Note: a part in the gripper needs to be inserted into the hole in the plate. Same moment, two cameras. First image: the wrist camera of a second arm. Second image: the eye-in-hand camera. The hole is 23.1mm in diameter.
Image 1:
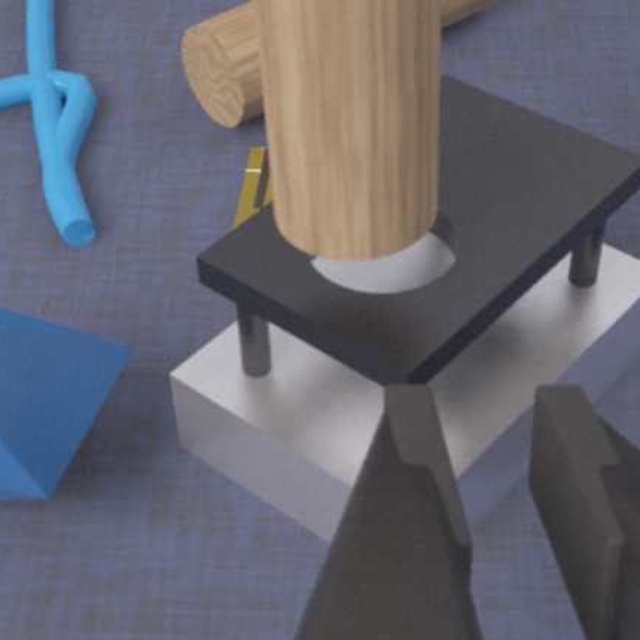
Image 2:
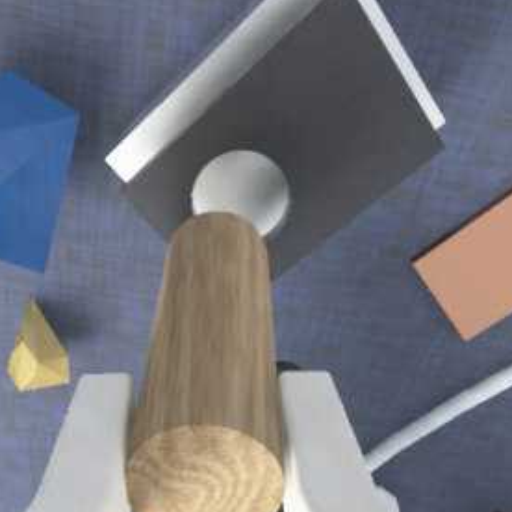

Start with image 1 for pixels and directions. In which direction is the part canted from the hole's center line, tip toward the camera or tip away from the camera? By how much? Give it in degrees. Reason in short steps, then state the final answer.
If it were straight, the part would be seen about 52° from end-on
It's seen about 51° from end-on
Its tail end leans 52 - 51 = 1° toward the camera, so its tip points away from the camera
Answer: away, 1°
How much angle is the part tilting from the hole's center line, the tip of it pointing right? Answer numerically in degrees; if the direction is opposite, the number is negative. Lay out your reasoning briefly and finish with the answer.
Tip at [355, 207]
30 mm back along its center line: [348, 16]
If it were straight, that would be at [354, 14]
The difference has a component of 6.0 px left
At about 8.11 px/mm, that's 6.0 / 8.11 = 0.7 mm
Its tail end leans asin(0.7 / 30) = 1° that way, so its tip points right
Answer: 1
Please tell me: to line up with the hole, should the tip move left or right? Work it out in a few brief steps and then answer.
Tip at [355, 207], hole at [382, 242]
Gap along the axis ≈ 13.7 mm
Pushed straight in, it lands at [356, 282]
Its miss has a component of 26.1 px left
Scale that way ≈ 6.75 px/mm
Offset = 26.1 / 6.75 = 3.9 mm
Answer: right
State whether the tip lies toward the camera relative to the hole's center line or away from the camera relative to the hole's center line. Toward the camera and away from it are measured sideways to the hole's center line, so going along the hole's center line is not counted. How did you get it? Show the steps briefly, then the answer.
Image 1: tip at [355, 207], hole at [382, 242]
Image 2: tip at [217, 261], hole at [240, 202]
Let g be the gap along the axis, d the offset away from image 1's camera, and s the offset to the right in image 1
s ≈ -3.9 mm
In image 1 it looks 4.8 mm out along the axis: 0.77 g + 0.64 d + 0.01 s = 4.8
In image 2 it looks 11.7 mm out along the axis: 0.33 g - 0.91 d + 0.27 s = 11.7
Solving: g = 13.8 mm, d = -9.0 mm
Answer: toward
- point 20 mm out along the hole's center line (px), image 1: [383, 131]
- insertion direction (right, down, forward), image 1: [0.04, 0.69, 0.72]
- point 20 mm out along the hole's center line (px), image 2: [243, 236]
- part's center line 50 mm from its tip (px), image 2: [210, 386]
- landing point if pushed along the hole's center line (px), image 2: [217, 237]
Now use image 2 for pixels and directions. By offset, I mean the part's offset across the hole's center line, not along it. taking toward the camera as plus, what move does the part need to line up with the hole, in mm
+8.0 mm
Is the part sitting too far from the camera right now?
Yes
